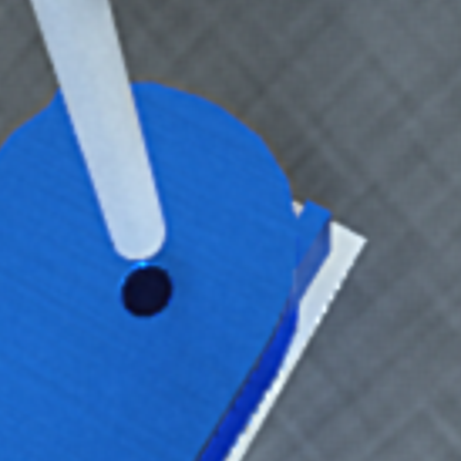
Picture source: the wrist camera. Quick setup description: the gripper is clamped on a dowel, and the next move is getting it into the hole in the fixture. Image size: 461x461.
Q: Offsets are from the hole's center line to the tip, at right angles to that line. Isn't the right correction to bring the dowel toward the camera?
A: Yes
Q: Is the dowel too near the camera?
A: No
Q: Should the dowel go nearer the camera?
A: Yes
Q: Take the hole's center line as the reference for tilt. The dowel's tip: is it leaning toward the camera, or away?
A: toward
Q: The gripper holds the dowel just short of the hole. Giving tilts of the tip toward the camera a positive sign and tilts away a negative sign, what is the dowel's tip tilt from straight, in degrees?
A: +2°
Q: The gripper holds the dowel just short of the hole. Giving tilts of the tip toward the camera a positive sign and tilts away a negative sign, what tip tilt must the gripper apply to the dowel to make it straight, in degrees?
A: -2°
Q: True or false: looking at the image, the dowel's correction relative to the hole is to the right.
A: False
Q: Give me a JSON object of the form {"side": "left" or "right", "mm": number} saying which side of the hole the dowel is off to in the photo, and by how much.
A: {"side": "right", "mm": 1.2}
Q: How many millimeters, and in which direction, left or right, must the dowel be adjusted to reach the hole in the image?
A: 1.2 mm, left
